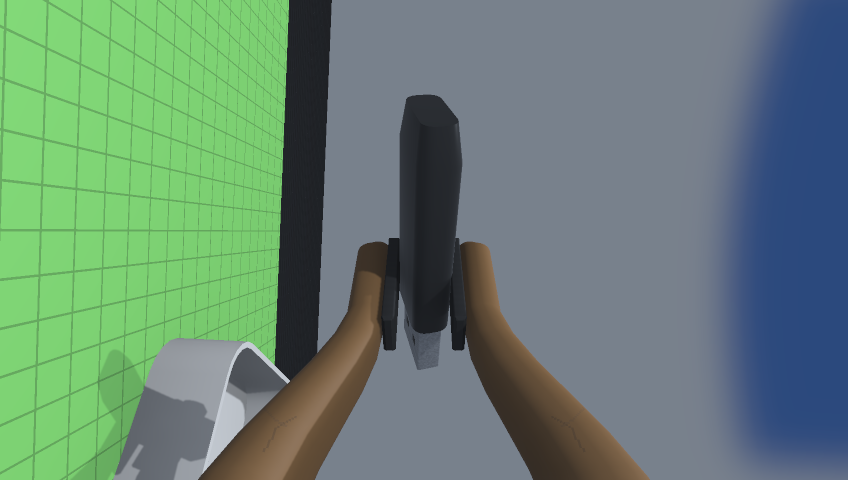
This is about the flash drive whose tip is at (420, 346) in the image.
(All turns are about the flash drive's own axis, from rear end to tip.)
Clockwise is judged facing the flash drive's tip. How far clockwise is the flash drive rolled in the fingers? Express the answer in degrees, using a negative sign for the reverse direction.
15
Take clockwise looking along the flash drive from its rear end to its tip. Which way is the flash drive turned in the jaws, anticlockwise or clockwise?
Anticlockwise
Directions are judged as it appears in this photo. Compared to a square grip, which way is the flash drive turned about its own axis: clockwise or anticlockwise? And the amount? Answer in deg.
Anticlockwise, 15°
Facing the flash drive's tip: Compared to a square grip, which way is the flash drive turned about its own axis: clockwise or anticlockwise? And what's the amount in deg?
Clockwise, 15°
